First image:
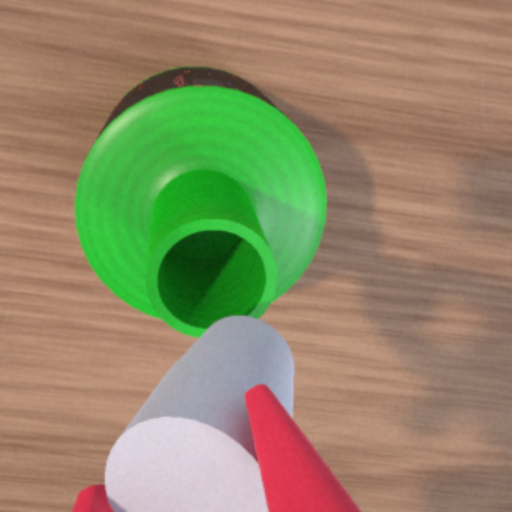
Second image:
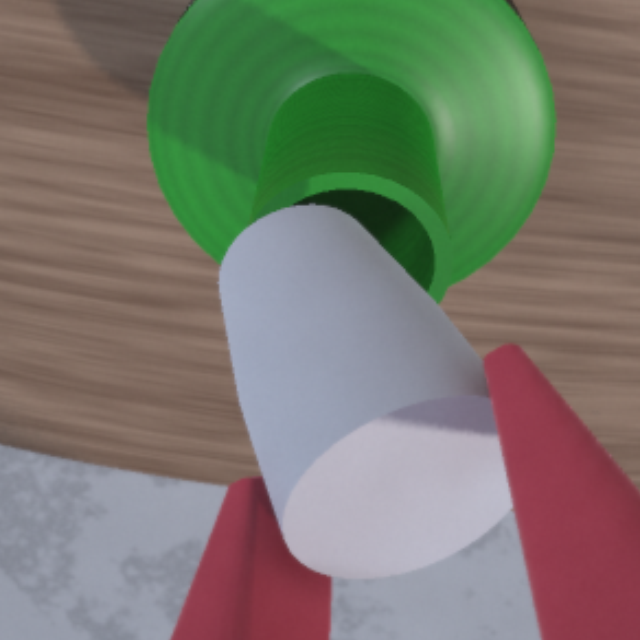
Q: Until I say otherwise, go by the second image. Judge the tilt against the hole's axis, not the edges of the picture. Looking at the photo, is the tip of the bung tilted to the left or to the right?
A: To the left.
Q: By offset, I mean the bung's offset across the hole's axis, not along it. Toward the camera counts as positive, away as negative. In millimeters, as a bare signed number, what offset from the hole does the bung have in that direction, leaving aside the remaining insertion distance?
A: 9
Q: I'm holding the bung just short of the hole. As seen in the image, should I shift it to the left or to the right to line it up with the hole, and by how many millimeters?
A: To the right, 6 mm
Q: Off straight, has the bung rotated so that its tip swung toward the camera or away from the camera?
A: Toward the camera
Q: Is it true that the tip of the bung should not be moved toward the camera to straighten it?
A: Yes
